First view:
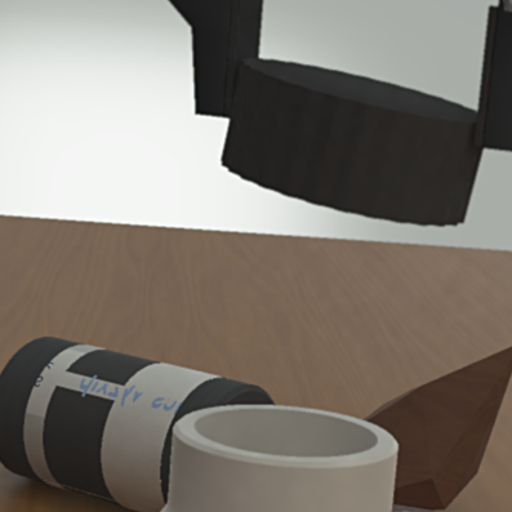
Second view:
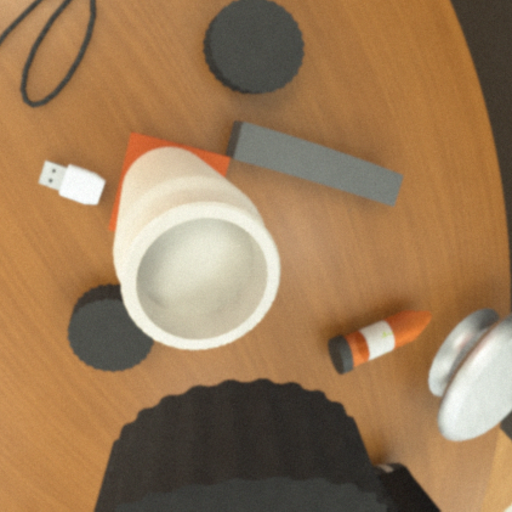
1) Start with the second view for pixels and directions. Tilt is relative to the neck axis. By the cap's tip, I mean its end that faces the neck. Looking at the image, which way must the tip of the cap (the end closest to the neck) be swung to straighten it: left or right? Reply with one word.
left
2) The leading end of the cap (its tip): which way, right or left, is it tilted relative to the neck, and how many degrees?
Right, 9°
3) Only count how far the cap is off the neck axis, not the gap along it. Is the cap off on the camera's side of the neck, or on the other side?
the other side
